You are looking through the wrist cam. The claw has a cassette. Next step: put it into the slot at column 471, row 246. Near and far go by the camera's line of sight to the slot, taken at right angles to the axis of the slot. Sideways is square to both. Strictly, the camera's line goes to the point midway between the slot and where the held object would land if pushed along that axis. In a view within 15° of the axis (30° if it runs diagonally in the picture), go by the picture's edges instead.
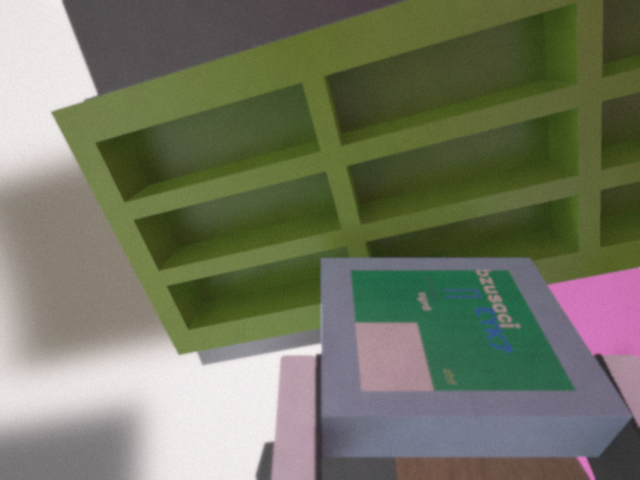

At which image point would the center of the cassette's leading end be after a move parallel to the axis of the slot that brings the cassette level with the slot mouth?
[416, 265]
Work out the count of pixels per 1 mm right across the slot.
3.7
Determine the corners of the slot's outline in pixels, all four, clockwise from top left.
[364, 241], [578, 194], [579, 251], [377, 292]
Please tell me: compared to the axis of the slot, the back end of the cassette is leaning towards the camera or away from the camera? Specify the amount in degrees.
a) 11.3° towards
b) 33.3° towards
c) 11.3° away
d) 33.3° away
c
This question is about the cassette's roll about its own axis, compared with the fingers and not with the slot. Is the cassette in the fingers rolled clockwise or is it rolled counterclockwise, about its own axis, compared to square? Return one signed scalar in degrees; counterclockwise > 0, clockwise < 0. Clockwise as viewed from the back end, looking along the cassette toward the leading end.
0.0
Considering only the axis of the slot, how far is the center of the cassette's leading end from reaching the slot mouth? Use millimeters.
7.9 mm
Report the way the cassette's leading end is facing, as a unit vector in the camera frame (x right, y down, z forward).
[0.00, -0.60, 0.80]
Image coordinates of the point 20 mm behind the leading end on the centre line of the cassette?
[438, 335]
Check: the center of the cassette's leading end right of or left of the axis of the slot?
Left
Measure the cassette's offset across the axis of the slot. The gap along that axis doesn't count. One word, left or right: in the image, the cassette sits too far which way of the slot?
left
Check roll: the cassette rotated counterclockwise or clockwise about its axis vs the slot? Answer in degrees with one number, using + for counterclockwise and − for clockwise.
-15.6
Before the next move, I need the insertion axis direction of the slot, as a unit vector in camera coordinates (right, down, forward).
[0.05, -0.43, 0.90]
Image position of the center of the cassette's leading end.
[421, 278]
